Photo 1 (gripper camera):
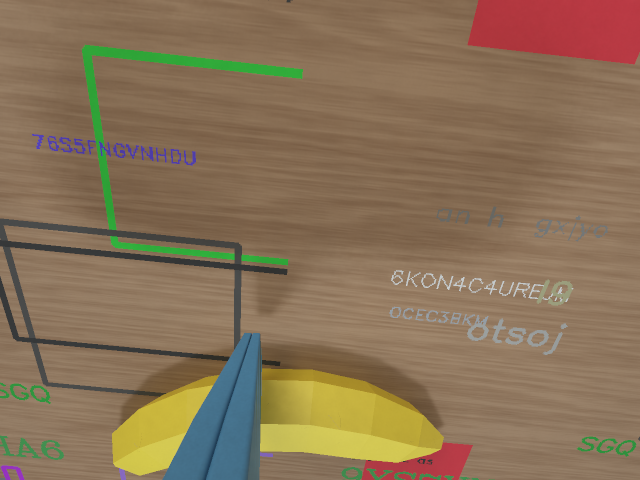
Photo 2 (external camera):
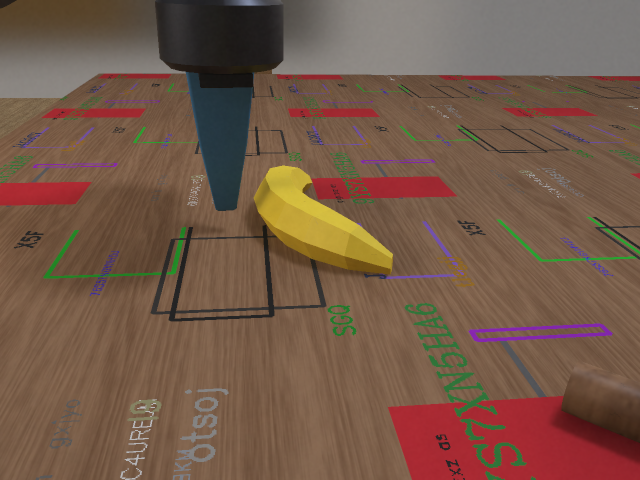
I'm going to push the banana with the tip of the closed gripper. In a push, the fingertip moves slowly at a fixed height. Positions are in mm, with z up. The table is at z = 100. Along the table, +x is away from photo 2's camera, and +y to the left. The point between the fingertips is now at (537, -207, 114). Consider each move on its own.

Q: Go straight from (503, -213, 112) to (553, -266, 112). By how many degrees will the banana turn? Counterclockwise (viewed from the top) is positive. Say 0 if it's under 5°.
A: 29

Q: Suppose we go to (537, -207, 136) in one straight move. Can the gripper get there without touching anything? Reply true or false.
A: true

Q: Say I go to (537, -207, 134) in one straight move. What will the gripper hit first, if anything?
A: Nothing
